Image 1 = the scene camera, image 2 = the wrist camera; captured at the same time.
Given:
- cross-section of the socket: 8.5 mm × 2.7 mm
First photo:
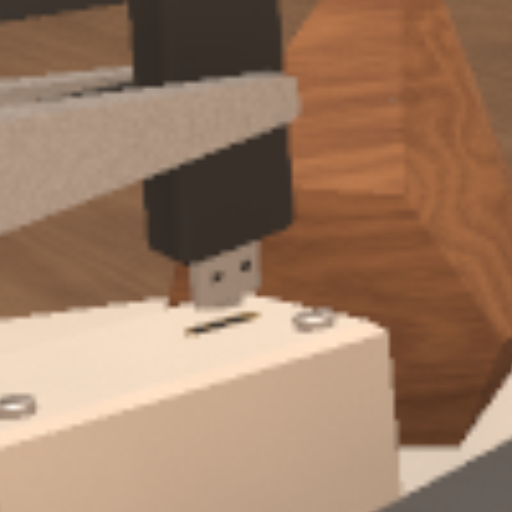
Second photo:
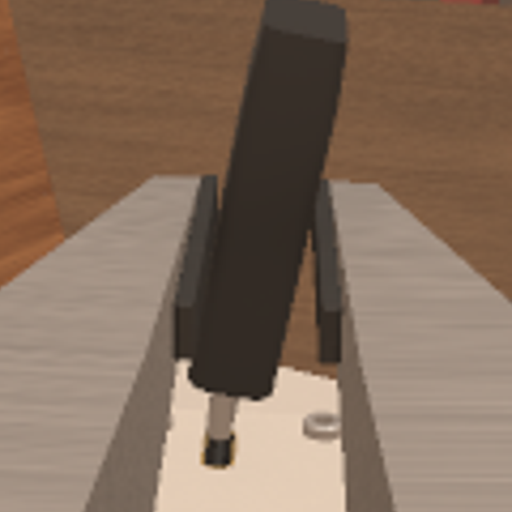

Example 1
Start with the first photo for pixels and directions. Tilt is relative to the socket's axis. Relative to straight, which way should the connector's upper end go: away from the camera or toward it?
Its upper end should go away from the camera.

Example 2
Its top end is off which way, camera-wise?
Toward the camera.

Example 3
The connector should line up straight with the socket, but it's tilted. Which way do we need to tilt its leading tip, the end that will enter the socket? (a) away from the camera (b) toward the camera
b
